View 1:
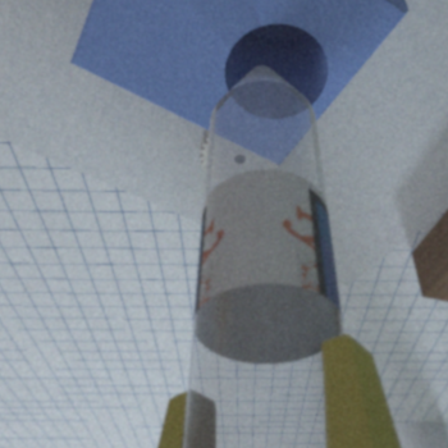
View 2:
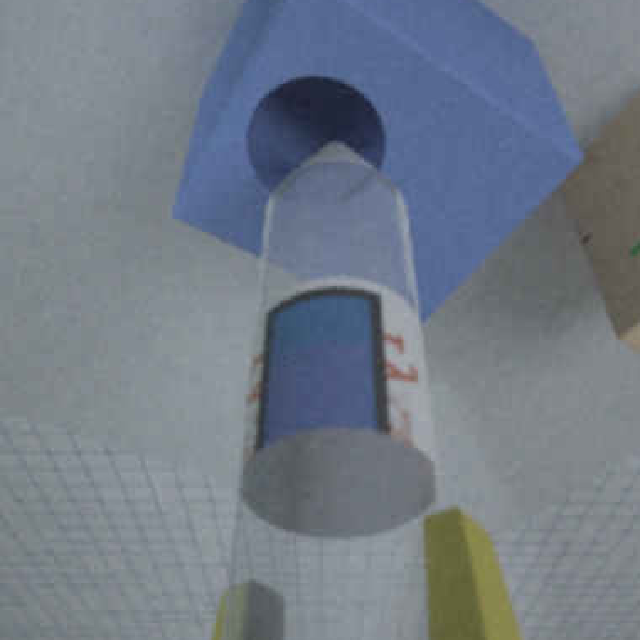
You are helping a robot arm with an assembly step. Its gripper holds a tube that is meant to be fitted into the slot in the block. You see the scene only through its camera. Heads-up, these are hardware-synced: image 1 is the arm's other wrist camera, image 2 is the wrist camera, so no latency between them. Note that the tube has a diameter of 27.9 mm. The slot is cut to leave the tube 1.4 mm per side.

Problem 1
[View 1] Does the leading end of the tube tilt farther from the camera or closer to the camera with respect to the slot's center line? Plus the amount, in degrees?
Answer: 0.0 deg
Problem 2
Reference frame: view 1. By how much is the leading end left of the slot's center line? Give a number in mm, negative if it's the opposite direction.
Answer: 4
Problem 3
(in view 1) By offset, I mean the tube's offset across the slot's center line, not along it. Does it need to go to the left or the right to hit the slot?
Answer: right
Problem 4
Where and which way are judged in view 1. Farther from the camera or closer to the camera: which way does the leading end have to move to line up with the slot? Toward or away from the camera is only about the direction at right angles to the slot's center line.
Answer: Farther
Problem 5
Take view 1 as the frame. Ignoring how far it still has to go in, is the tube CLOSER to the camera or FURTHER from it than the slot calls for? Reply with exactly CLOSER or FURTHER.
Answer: CLOSER
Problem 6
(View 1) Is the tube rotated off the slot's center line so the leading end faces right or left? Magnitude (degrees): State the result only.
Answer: 0.0 deg
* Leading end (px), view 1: x=261, y=76
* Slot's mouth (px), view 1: x=276, y=75
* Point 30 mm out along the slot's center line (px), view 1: x=279, y=137
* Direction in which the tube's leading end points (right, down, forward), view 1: [-0.01, -0.78, 0.63]
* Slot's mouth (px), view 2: x=316, y=146
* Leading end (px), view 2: x=335, y=157
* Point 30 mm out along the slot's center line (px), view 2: x=314, y=229
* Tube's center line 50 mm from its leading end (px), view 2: x=337, y=312
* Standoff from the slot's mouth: 3 mm
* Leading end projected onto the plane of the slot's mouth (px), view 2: x=335, y=151
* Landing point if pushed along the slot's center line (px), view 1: x=261, y=71
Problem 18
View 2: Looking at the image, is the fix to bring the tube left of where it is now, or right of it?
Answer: The fix is to bring it left.
